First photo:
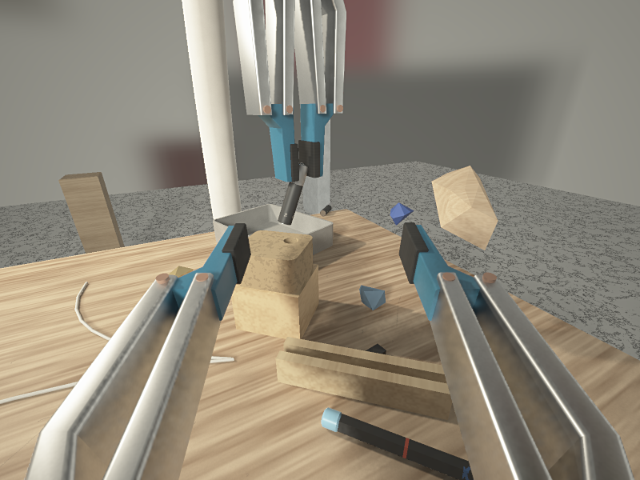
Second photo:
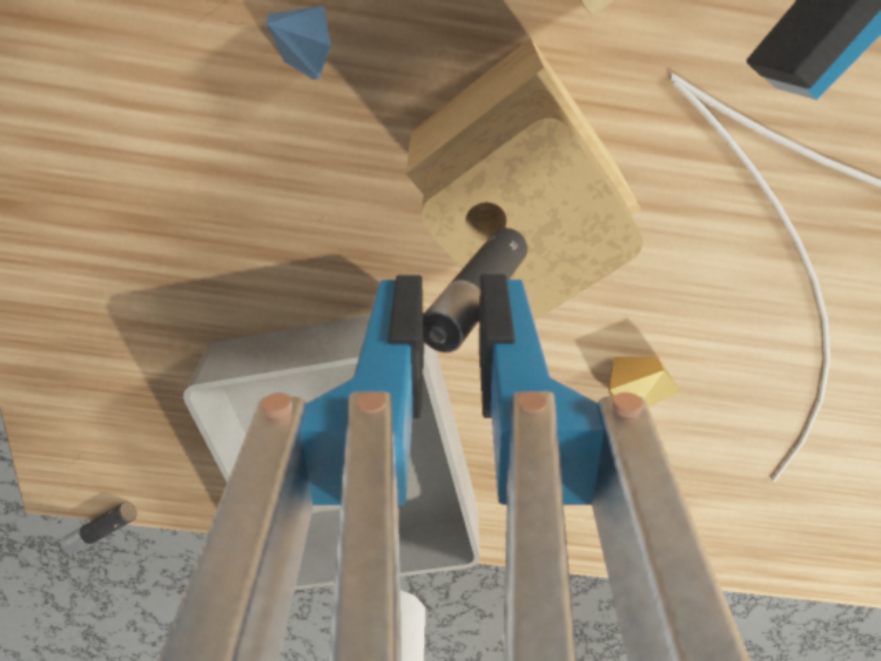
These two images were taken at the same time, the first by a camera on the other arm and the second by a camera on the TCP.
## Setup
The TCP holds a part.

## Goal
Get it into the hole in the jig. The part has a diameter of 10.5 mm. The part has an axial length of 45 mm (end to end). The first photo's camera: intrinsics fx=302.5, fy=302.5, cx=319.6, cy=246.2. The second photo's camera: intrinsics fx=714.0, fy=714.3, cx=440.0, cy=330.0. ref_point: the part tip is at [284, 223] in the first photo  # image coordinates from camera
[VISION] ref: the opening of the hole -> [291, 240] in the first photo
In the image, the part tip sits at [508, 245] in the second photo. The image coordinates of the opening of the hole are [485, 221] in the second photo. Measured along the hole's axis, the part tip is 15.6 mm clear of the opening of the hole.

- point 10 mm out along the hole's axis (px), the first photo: [290, 228]
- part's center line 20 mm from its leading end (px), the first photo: [292, 197]
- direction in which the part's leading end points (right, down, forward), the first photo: [-0.31, 0.93, 0.18]
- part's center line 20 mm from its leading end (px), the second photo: [480, 281]
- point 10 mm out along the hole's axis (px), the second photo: [487, 237]
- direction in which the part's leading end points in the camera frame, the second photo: [0.40, -0.51, 0.76]
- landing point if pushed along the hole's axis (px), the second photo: [504, 219]
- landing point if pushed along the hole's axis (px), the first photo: [285, 242]
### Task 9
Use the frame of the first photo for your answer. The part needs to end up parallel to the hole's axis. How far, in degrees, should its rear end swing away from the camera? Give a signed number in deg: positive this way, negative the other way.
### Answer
-12
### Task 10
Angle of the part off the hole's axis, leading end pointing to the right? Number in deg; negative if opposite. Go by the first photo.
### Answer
-20
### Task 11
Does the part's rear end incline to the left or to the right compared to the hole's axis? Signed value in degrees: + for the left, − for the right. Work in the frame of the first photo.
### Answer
-20
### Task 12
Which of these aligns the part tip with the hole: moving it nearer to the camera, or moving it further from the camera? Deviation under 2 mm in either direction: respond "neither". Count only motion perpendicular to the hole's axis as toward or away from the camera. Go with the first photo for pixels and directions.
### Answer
further
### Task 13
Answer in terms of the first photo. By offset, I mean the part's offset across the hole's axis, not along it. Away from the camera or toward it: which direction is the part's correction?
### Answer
Away from the camera.
